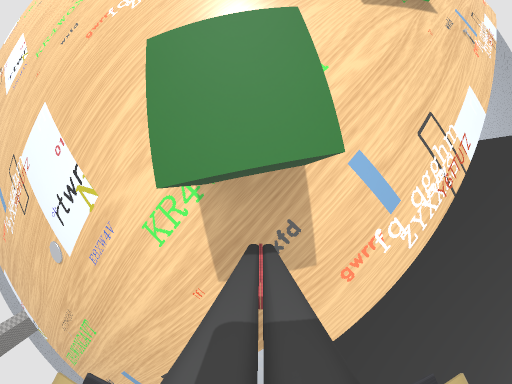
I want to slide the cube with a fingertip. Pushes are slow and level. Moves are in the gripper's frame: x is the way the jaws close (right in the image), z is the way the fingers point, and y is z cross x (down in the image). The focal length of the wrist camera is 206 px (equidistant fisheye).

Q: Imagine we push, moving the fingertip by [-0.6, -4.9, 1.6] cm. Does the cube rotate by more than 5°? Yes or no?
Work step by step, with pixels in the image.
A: The push goes from [260, 250] to [248, 155].
In the image, it goes mostly up.
The center of mass is at [240, 108]. Projected to the push's height, it's at [243, 120].
The push's line passes through the center of mass.
Pushing up, through the center of mass, slides it with almost no turn.
Answer: No

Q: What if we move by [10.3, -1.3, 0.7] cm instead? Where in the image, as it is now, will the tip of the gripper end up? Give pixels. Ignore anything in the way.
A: [413, 216]

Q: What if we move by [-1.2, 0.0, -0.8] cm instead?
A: [237, 259]

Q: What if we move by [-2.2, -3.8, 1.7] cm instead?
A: [220, 173]

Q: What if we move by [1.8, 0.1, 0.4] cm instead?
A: [293, 246]
